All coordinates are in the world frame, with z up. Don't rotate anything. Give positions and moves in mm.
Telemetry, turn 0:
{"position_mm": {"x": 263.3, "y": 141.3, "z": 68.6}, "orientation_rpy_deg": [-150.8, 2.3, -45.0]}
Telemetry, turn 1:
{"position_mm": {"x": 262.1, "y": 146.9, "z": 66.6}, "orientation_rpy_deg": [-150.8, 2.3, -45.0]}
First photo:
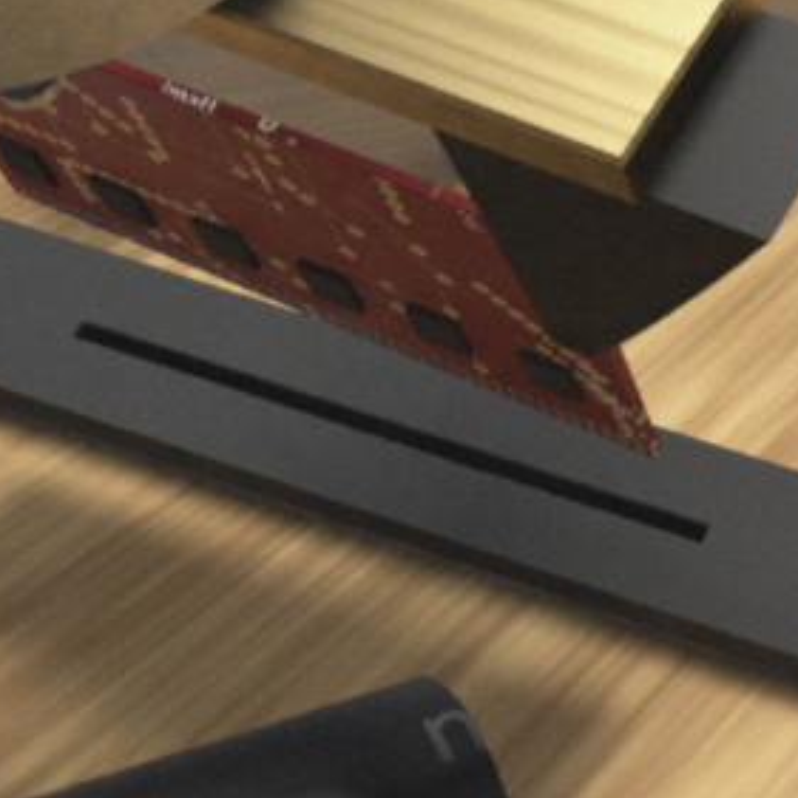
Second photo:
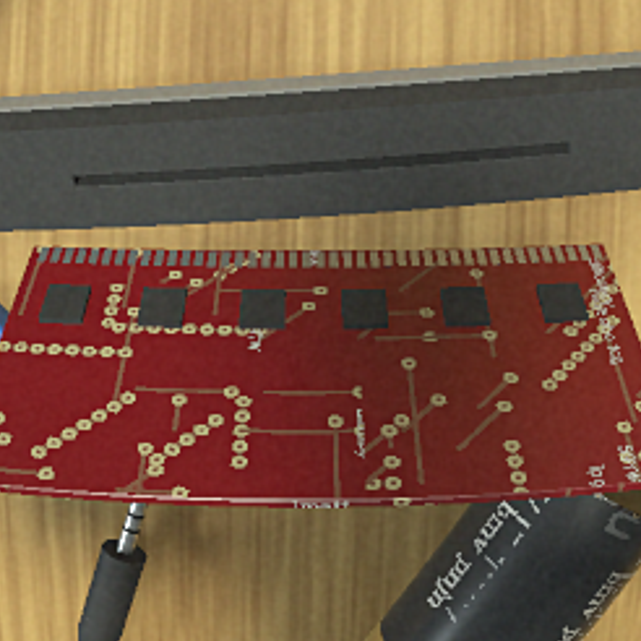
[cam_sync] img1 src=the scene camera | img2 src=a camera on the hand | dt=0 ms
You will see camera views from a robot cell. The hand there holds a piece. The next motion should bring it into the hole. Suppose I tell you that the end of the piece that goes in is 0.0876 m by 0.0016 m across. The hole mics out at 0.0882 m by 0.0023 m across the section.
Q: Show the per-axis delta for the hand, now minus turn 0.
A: {"x": -1.2, "y": 5.6, "z": -2.0}
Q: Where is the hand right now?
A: {"x": 262.1, "y": 146.9, "z": 66.6}
